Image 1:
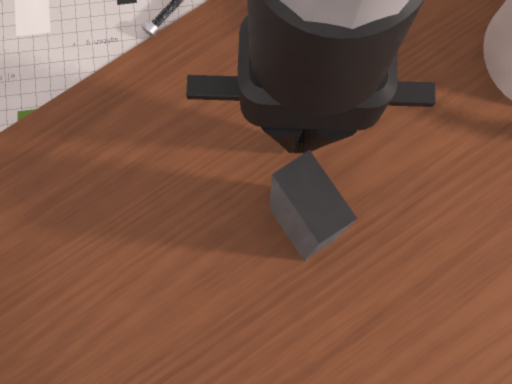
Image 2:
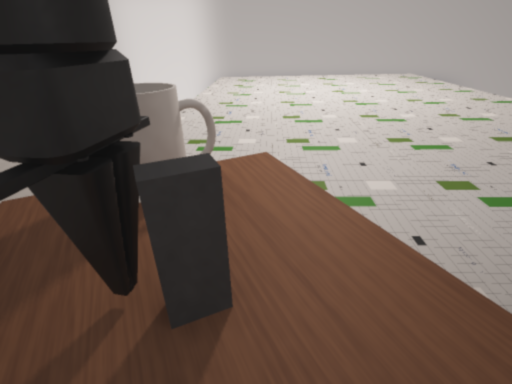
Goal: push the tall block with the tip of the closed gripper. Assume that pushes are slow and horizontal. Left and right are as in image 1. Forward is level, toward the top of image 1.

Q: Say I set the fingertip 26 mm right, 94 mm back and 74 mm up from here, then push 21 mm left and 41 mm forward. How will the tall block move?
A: It starts to tip over.
